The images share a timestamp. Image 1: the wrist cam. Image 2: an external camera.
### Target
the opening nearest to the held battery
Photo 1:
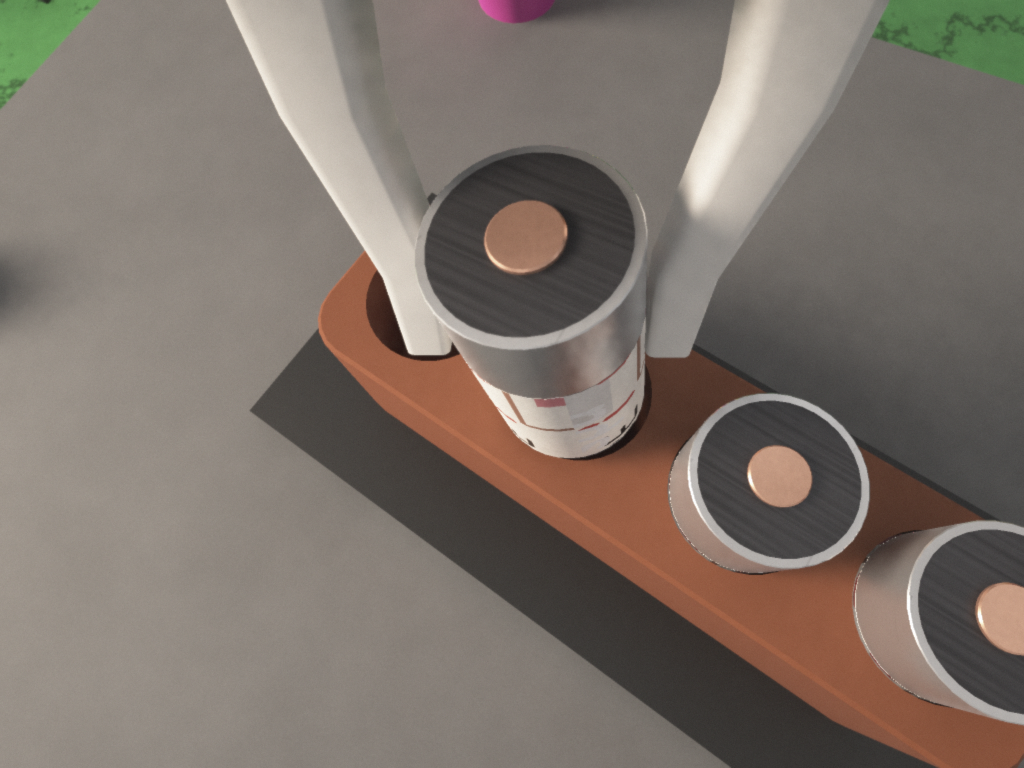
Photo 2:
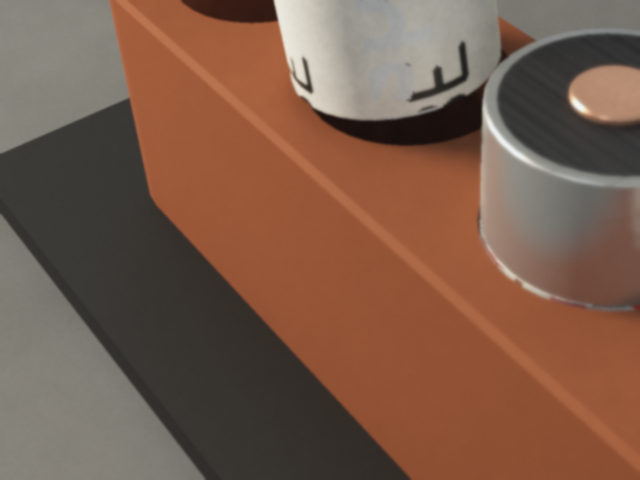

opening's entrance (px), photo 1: (578, 389)
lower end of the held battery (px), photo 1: (570, 387)
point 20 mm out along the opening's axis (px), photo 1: (582, 358)
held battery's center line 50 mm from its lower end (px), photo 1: (538, 278)
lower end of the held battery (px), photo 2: (395, 62)
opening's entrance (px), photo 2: (410, 79)
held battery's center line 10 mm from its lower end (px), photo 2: (386, 6)
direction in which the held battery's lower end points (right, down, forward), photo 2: [0.17, 0.77, 0.62]
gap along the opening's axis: 3.4 mm
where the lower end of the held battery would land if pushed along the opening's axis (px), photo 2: (396, 79)
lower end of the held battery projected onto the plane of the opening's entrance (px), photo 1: (570, 392)
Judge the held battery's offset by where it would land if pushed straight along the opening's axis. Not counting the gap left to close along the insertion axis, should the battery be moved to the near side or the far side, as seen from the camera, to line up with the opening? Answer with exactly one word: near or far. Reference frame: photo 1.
far
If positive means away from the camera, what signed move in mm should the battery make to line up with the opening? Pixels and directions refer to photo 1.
+1.0 mm
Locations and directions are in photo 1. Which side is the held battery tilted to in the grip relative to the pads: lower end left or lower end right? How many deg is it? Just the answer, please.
right, 8°
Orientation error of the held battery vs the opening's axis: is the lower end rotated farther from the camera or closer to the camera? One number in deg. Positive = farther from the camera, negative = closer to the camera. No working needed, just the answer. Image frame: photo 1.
-1
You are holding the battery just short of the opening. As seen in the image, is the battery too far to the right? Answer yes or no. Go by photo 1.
No
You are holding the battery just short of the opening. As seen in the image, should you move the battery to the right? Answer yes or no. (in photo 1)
Yes
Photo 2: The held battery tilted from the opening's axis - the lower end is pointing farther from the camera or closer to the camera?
closer
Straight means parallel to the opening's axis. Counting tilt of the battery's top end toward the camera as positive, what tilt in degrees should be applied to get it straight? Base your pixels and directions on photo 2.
4°
